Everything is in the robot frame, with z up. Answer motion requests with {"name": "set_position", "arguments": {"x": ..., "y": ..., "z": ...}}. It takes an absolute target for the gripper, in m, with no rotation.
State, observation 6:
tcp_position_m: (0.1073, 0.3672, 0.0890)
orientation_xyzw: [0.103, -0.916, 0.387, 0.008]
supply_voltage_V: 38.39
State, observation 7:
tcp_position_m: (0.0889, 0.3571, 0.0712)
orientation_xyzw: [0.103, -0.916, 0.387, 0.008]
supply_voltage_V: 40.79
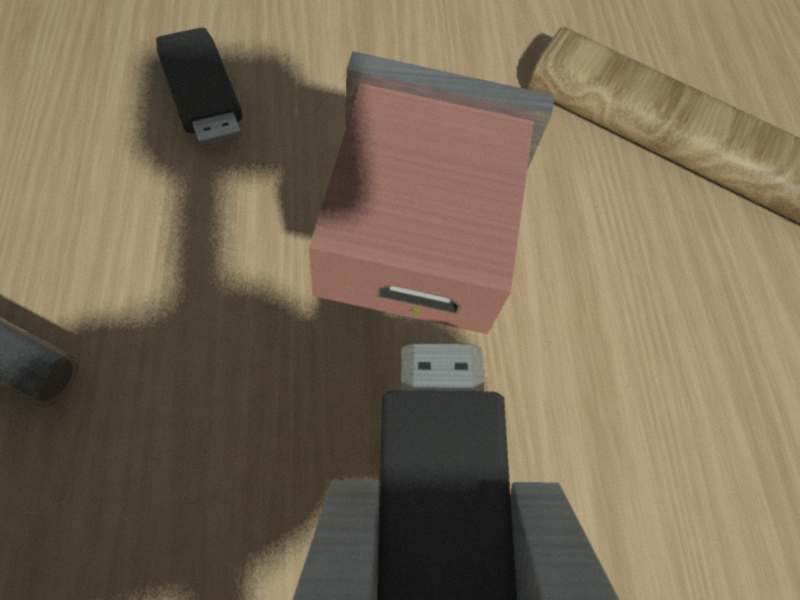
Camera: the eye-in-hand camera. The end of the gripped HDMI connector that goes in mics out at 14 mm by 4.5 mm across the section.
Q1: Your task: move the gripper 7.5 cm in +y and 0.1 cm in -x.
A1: {"name": "set_position", "arguments": {"x": 0.0879, "y": 0.4321, "z": 0.0712}}

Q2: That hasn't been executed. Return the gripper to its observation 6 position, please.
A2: {"name": "set_position", "arguments": {"x": 0.1073, "y": 0.3672, "z": 0.0890}}

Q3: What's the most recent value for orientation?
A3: [0.103, -0.916, 0.387, 0.008]
